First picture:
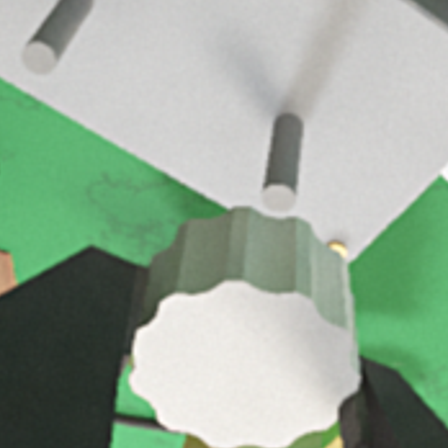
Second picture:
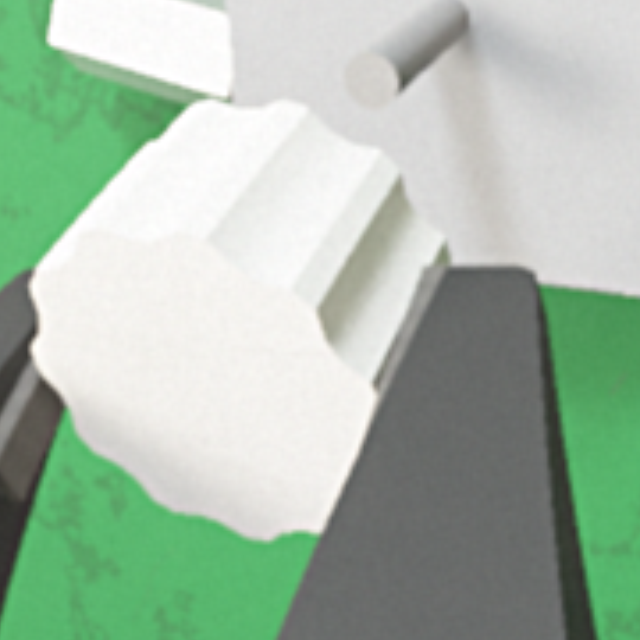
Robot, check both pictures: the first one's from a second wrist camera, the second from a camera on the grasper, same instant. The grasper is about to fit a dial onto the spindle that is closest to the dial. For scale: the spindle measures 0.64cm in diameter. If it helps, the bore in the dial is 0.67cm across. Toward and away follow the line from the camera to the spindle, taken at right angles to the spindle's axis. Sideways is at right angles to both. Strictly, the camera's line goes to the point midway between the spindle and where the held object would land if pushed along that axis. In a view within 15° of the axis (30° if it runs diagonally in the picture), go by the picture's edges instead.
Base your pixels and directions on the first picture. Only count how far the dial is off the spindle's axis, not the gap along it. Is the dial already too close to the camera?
Yes
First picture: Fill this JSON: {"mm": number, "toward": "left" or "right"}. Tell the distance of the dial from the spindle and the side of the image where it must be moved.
{"mm": 2.4, "toward": "right"}
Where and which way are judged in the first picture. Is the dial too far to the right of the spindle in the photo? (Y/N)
N
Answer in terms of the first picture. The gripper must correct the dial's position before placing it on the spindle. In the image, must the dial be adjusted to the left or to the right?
To the right
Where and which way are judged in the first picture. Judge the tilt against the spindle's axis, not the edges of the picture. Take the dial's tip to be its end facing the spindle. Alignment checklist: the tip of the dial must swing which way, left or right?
right
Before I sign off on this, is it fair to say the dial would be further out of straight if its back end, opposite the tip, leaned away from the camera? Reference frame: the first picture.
No
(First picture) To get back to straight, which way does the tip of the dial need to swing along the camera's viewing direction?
Toward the camera
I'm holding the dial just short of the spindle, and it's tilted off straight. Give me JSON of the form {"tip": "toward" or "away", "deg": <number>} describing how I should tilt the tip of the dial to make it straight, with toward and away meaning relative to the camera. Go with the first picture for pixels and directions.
{"tip": "toward", "deg": 7}
